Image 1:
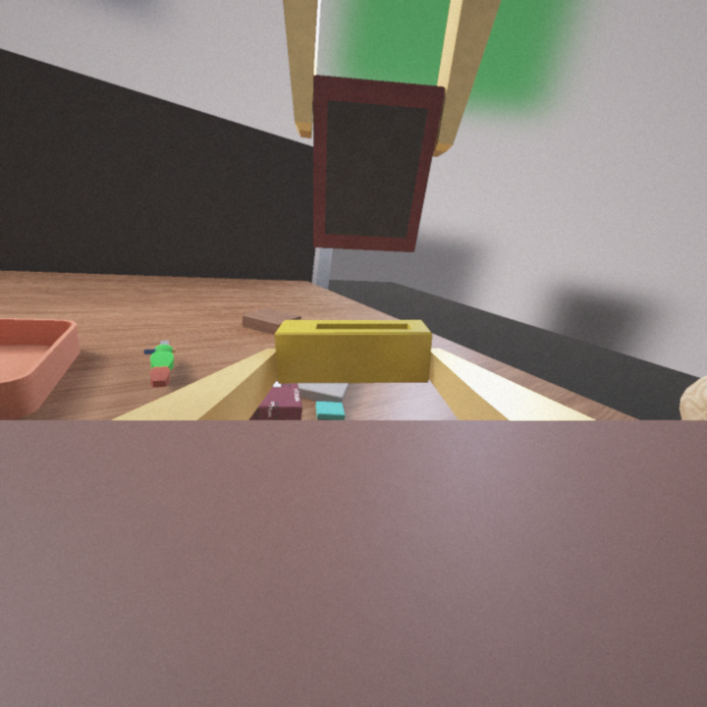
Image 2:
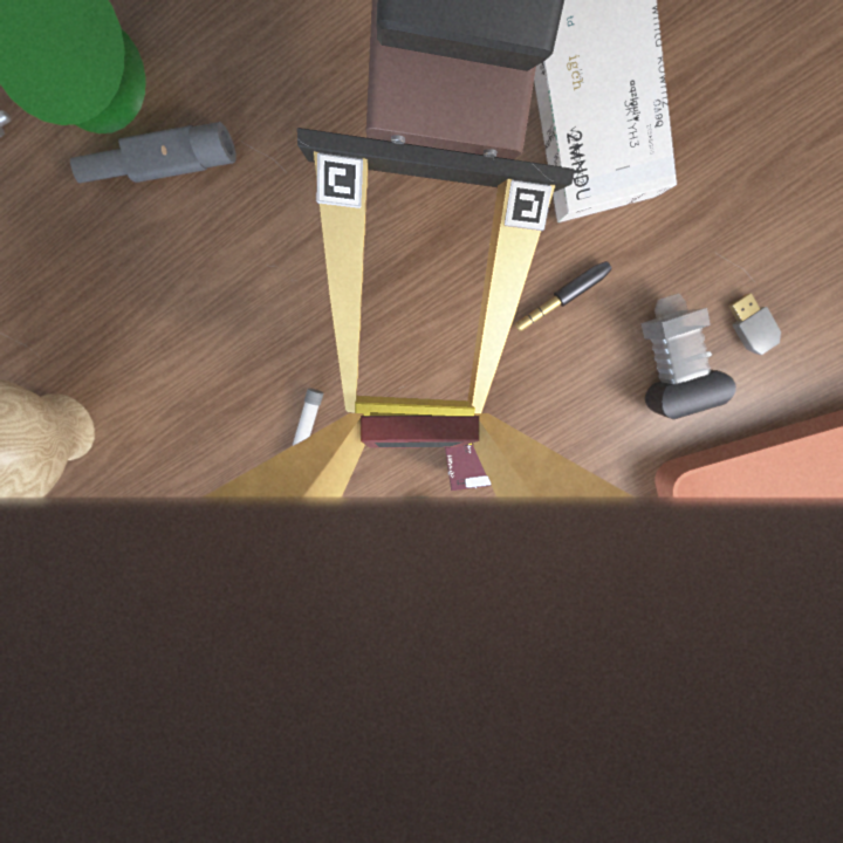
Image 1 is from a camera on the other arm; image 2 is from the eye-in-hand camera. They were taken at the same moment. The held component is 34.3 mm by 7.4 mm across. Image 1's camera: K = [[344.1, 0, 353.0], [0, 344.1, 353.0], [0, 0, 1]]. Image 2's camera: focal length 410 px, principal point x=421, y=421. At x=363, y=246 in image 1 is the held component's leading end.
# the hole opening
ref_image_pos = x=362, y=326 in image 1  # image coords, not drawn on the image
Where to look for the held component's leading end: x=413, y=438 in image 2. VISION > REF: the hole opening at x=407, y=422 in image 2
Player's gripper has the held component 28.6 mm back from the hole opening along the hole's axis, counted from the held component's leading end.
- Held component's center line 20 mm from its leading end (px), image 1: x=369, y=183
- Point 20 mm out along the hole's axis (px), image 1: x=363, y=271
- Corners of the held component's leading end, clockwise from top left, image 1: x=315, y=240, x=409, y=245, x=412, y=252, x=314, y=247
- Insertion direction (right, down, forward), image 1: [0.00, 0.94, 0.35]
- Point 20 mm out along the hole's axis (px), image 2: x=411, y=433
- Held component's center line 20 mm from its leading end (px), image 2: x=416, y=434
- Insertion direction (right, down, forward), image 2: [-0.11, -0.22, 0.97]
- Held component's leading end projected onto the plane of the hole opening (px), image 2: x=407, y=422
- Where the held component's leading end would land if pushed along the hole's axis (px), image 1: x=362, y=326

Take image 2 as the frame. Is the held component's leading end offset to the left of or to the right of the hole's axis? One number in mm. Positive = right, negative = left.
+0.1

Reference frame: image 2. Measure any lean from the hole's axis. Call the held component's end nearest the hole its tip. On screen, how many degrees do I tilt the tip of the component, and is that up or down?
19°, up

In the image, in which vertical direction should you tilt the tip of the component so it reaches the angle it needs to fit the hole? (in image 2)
Up

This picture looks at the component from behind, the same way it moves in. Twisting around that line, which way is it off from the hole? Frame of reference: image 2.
Counterclockwise.

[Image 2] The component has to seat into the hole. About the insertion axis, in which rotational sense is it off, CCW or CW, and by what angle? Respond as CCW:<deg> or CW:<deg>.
CCW:3
